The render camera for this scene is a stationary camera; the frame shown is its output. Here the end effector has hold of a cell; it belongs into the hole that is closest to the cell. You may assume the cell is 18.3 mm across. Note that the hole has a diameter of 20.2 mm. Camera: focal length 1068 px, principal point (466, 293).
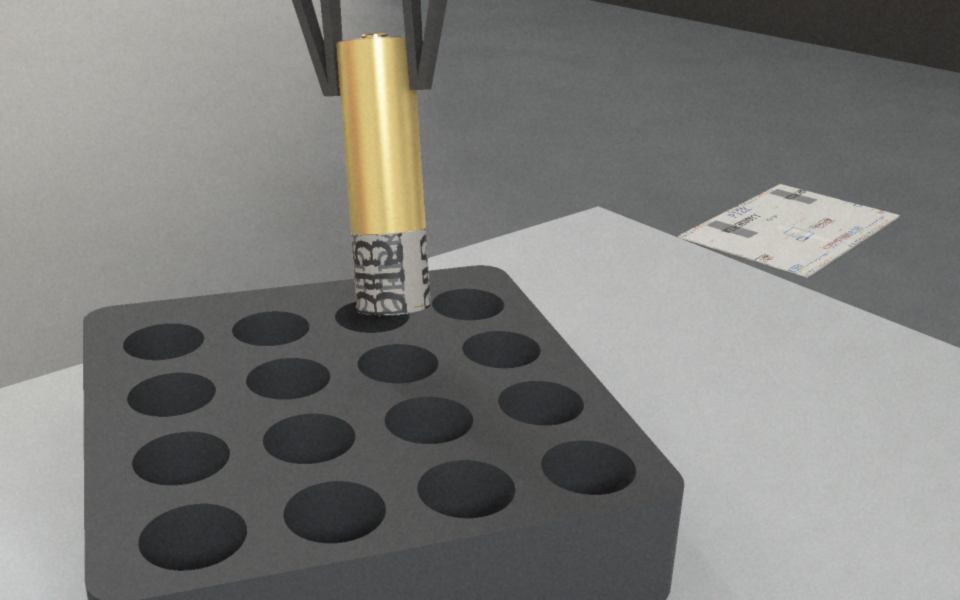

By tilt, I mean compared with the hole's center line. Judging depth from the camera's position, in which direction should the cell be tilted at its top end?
Toward the camera's position
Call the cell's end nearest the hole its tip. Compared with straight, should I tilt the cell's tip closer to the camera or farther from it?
Farther from the camera.
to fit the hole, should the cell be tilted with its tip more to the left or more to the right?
left
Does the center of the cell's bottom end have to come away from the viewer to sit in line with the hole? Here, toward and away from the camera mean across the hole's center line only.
no
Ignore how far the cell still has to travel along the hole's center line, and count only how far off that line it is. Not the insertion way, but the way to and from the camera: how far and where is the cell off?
4.5 mm too far from the camera
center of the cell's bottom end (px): (394, 309)
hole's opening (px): (398, 363)
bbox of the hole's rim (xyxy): [357, 344, 438, 383]
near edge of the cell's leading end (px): (393, 315)
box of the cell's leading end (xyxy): [357, 302, 430, 315]
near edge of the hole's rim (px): (398, 383)
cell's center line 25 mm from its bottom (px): (386, 208)
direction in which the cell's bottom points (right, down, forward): [0.06, 0.99, 0.15]
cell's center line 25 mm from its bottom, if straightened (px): (393, 214)
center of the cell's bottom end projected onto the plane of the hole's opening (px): (394, 354)
